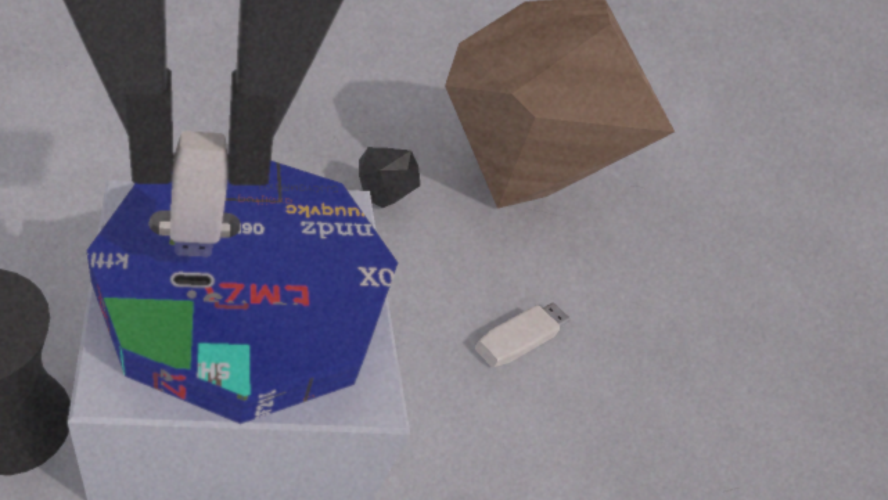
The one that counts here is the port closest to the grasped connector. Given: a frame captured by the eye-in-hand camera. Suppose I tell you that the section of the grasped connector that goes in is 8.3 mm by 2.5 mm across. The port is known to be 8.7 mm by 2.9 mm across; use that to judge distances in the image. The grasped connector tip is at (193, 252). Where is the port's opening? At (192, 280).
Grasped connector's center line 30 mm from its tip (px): (201, 153)
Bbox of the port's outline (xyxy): [173, 274, 211, 285]
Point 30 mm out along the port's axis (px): (195, 185)
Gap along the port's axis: 0.0062 m
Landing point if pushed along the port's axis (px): (192, 269)
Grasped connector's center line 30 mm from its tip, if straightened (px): (196, 151)

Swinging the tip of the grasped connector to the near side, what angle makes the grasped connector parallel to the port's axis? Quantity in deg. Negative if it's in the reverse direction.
1

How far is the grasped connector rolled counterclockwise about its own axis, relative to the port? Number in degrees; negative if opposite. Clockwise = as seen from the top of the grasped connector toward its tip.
1

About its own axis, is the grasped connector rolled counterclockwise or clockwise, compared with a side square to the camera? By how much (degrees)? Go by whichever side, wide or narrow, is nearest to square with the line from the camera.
Counterclockwise, 3°

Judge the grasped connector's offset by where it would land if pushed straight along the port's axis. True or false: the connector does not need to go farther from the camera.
True

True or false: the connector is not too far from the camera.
False

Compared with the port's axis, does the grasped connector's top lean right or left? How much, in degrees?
Right, 2°

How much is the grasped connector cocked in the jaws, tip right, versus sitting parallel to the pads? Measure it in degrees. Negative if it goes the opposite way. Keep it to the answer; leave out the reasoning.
-3
